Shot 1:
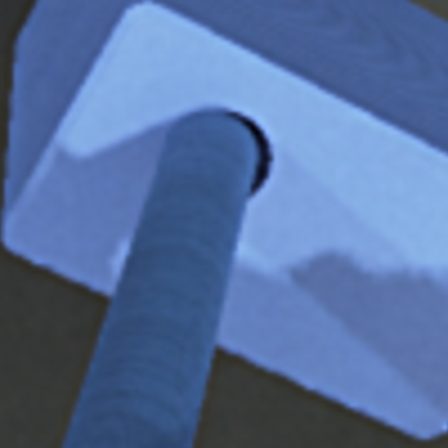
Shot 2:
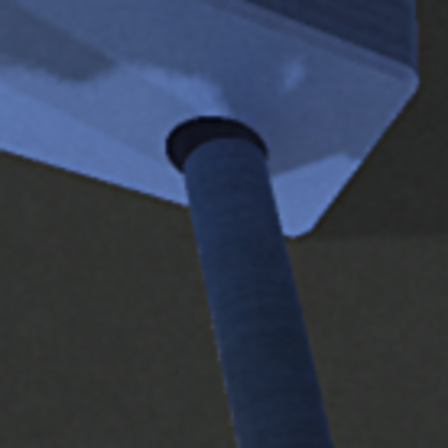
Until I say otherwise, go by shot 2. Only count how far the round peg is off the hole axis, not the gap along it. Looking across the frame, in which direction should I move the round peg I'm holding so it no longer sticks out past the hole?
To the left.

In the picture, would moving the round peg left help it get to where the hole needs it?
Yes

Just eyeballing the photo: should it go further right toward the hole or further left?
It should go further left.

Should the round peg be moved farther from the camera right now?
No

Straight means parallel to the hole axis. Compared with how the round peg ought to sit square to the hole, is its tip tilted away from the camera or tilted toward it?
Away from the camera

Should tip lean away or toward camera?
toward

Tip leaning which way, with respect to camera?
Away from the camera.

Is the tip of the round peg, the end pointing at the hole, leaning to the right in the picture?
No

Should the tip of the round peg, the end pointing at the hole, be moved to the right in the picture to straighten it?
Yes

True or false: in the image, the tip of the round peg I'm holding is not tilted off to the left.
False
